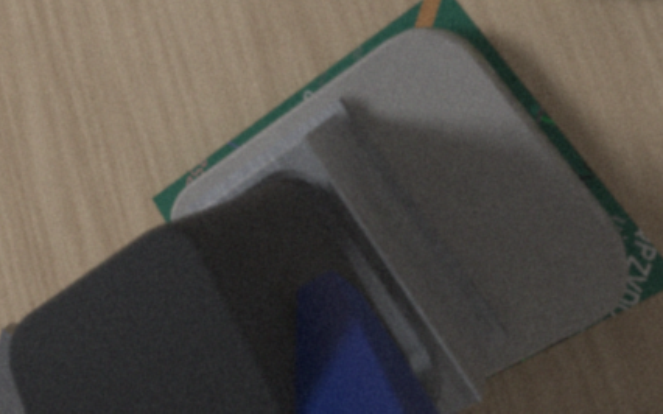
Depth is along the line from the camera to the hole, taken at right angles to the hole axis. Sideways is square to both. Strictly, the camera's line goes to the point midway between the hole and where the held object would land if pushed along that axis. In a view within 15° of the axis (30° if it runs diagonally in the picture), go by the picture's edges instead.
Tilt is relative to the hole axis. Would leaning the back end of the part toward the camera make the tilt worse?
Yes

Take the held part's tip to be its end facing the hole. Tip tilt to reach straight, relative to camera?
9.2° toward the camera.

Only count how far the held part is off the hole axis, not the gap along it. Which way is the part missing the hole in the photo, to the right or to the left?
It's missing it to the left.

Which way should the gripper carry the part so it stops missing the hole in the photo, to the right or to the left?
It should carry it to the right.

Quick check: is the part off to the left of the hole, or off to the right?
It's off to the left.
